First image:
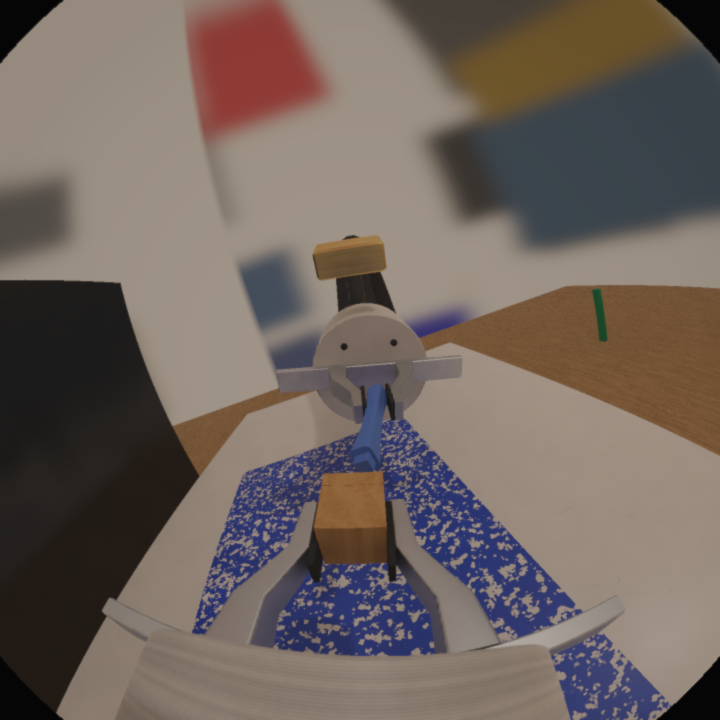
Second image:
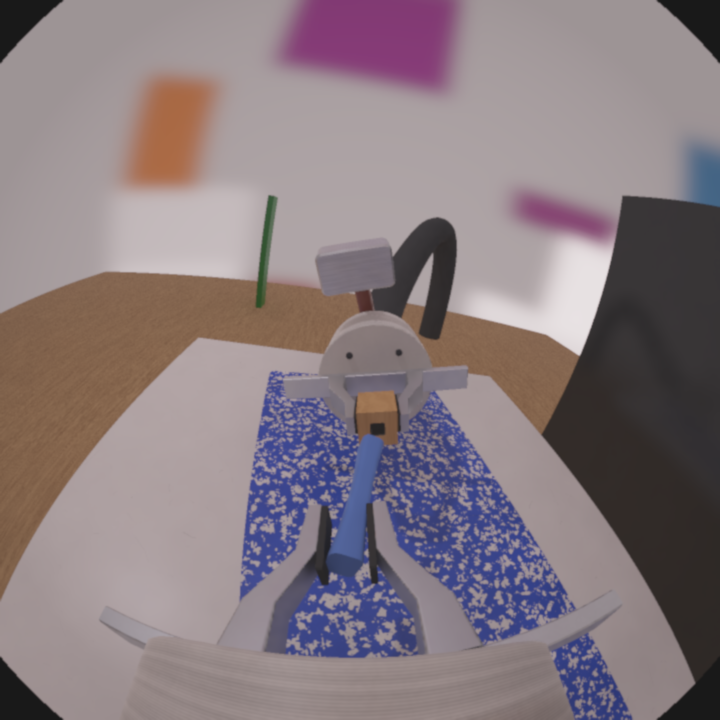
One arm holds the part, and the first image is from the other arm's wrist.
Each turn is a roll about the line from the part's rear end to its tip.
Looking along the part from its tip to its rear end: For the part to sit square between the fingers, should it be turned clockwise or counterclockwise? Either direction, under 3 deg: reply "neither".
clockwise
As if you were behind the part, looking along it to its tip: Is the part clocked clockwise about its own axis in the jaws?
yes
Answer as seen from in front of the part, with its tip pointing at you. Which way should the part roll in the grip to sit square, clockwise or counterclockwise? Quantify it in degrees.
clockwise, 23 deg
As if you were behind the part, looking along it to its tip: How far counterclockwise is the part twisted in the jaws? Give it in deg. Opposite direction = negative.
-23
